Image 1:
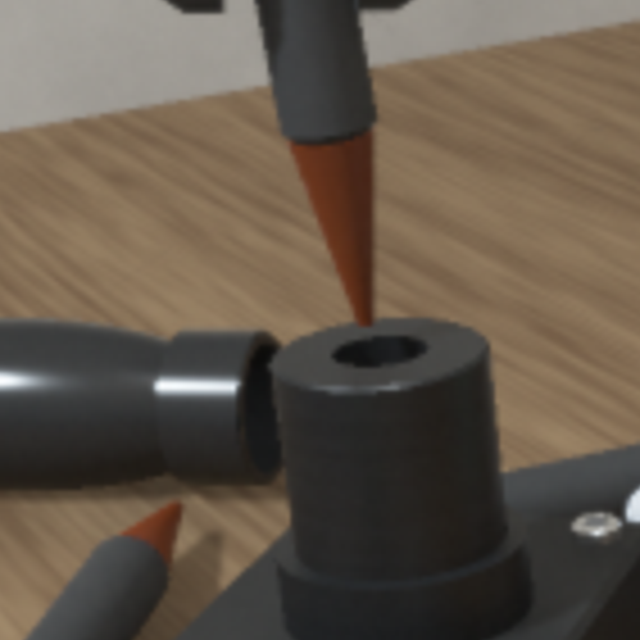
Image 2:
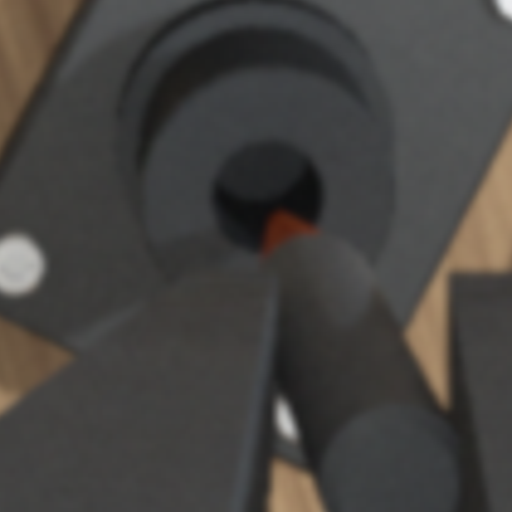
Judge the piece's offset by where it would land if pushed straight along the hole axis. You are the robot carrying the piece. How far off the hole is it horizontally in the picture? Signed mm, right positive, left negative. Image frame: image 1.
-1.0 mm

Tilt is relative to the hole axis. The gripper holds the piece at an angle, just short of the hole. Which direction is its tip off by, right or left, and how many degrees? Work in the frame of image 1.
Right, 4 degrees

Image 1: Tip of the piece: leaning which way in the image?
Right

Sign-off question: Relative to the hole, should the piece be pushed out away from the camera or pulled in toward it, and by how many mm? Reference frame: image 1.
In toward the camera, 1.5 mm

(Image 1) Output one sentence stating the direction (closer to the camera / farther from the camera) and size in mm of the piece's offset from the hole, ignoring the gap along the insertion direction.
The piece is 1.5 mm farther from the camera.
